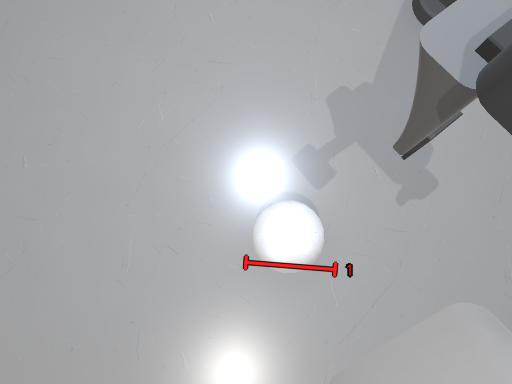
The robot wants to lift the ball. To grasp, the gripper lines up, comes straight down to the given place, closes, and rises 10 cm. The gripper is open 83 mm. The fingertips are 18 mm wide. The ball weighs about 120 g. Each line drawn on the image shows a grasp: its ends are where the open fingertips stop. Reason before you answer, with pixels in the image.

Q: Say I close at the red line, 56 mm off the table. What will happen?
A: Open fingertips: (245, 262) and (335, 269)
Way in: clear.
The fingers overlap it by 9 mm from their tips.
They meet a corner or a slope.
That's too steep for friction to hold.
Answer: It slips out as the fingers close.
